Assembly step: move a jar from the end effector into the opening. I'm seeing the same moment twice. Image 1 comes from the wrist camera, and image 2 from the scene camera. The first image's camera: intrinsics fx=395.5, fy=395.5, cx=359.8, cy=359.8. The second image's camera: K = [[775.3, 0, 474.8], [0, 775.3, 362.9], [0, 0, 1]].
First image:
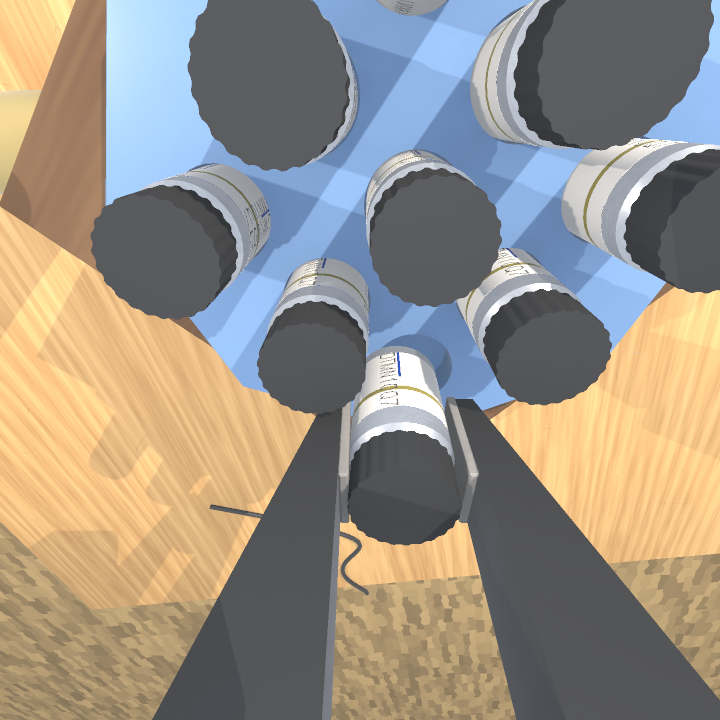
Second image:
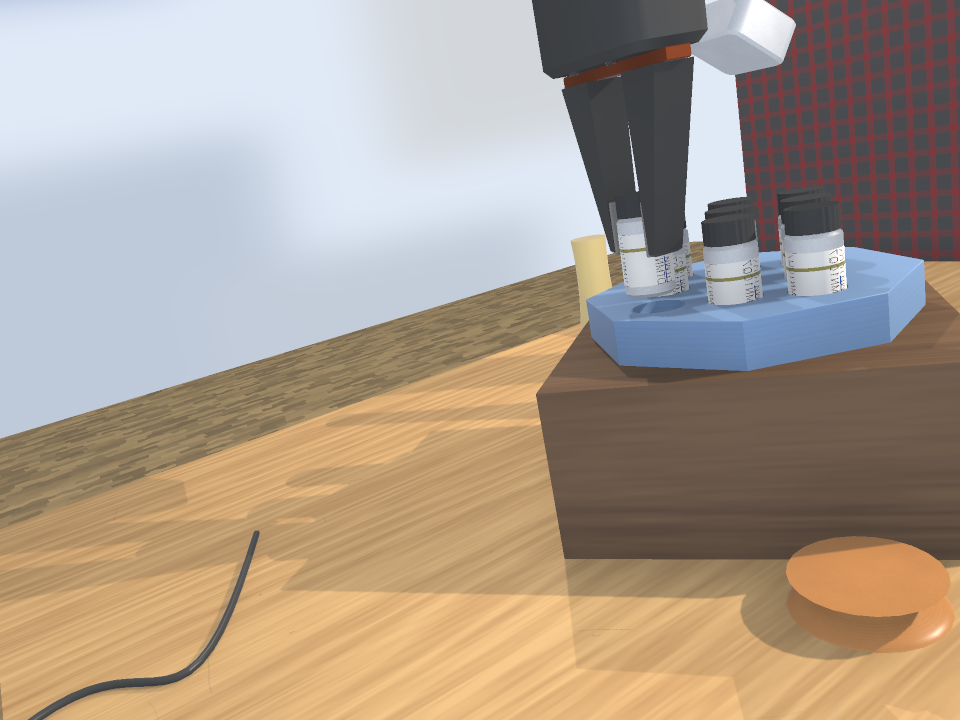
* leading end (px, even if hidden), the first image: (395, 377)
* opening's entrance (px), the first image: (412, 369)
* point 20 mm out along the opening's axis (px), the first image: (418, 404)
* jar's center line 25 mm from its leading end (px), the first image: (398, 424)
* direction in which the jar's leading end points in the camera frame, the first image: [0.04, -0.50, 0.86]
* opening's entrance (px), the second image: (658, 306)
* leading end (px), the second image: (651, 293)
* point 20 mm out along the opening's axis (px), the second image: (653, 269)
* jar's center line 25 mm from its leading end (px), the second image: (645, 247)
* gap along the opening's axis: 6 mm
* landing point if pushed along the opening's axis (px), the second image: (652, 304)
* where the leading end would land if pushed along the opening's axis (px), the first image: (394, 367)
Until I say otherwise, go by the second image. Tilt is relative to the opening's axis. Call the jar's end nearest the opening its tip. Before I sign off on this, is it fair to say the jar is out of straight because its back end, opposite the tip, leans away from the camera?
Yes
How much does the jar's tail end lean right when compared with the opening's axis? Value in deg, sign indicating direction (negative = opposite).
0
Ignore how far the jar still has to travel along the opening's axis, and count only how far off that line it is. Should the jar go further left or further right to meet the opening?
right
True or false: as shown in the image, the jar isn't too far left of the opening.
False
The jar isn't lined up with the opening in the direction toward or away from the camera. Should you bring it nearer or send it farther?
Nearer
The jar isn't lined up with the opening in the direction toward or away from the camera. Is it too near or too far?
Too far
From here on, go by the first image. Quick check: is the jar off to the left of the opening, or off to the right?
It's off to the left.
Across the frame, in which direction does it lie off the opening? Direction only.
left
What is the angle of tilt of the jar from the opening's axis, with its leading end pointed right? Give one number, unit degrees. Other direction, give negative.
1
